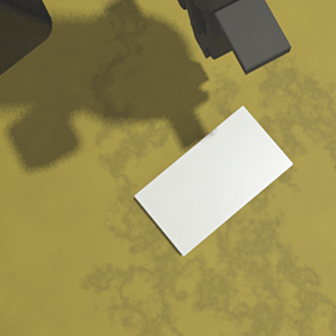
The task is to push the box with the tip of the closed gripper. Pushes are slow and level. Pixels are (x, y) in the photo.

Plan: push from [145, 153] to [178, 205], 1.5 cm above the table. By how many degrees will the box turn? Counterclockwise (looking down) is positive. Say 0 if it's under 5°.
29

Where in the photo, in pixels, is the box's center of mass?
[214, 181]
